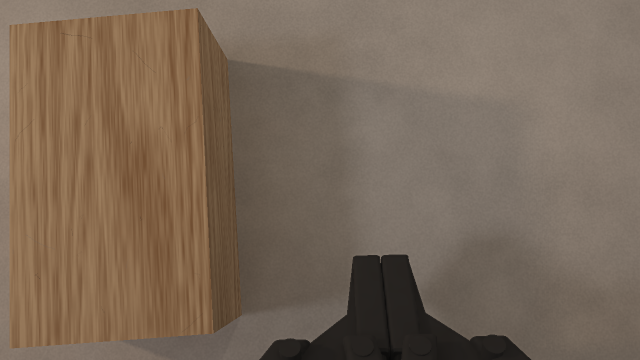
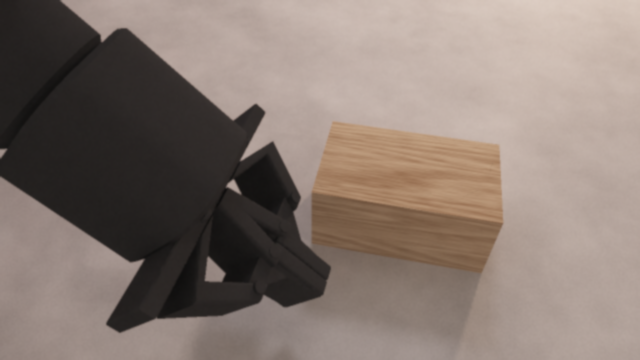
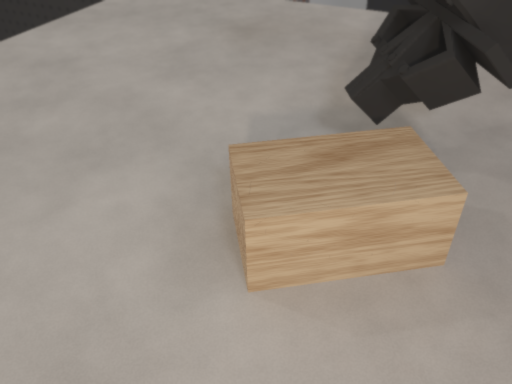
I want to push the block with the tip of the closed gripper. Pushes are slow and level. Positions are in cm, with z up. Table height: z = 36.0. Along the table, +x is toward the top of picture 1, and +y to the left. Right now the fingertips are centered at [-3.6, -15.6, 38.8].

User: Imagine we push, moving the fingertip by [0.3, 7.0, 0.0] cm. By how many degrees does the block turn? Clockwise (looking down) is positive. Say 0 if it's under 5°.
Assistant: 39

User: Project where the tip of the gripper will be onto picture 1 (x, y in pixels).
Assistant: [115, 274]

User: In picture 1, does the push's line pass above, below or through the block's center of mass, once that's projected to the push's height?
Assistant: Below it

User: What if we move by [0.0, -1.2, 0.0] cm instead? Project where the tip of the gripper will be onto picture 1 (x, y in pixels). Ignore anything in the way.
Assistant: [426, 286]

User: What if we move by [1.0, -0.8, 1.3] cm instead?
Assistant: [415, 246]
